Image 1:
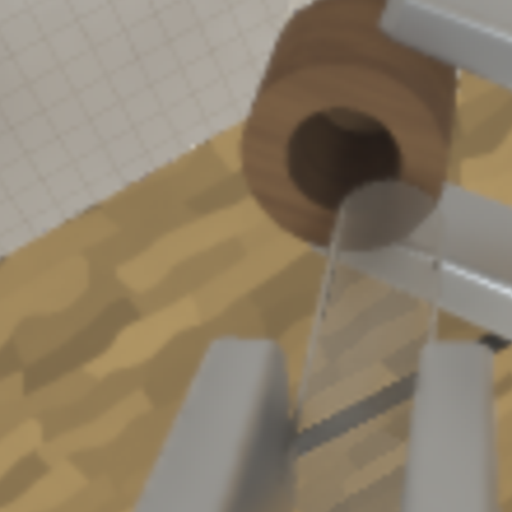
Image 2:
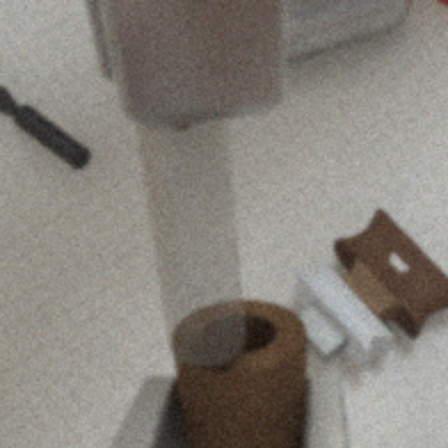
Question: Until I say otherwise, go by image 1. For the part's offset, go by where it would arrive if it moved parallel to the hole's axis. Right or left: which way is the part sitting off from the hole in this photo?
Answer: right
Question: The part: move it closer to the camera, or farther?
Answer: Closer
